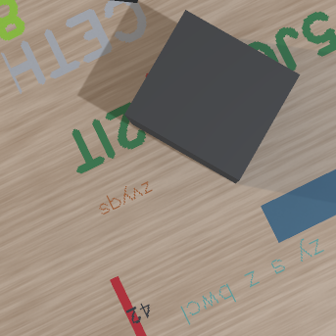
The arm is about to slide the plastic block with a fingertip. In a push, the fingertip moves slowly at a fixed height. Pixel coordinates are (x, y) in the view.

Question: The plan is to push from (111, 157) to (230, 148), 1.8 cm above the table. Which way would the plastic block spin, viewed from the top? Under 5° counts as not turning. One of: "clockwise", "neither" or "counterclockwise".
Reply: counterclockwise
